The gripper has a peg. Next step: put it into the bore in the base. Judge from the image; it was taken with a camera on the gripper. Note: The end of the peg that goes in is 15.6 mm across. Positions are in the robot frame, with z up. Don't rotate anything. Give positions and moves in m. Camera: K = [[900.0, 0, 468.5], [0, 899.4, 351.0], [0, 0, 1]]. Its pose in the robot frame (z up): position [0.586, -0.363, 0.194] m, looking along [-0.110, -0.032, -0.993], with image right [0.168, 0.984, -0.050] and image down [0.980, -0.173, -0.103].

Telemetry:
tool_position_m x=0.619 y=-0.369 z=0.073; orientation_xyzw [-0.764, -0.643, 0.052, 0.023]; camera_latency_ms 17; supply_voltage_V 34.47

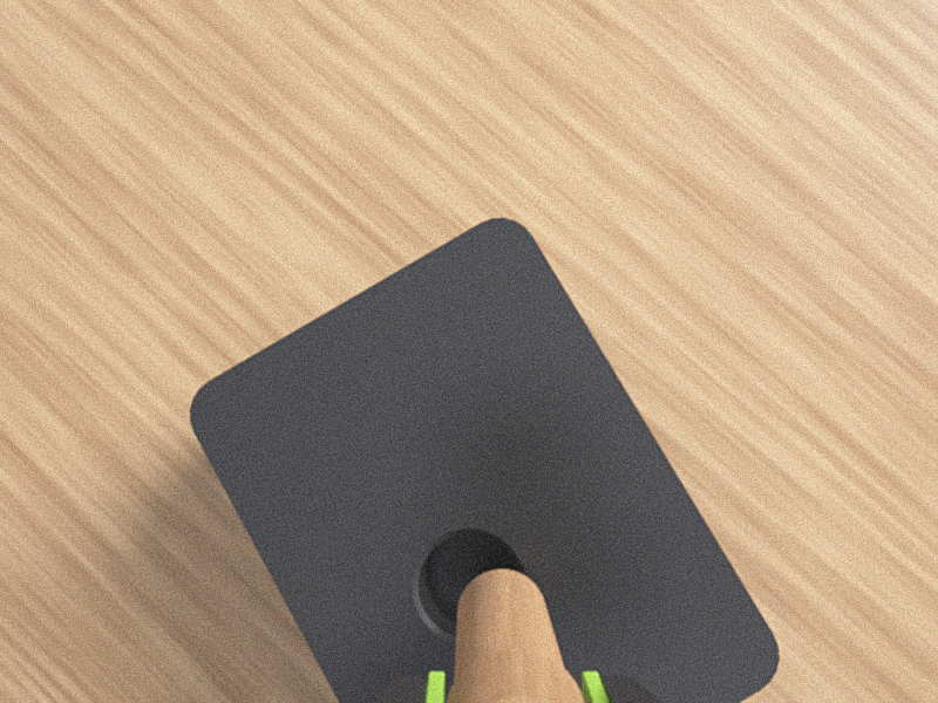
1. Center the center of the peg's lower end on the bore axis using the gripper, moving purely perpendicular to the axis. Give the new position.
x=0.615 y=-0.375 z=0.073
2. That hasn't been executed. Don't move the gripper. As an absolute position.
x=0.619 y=-0.369 z=0.073
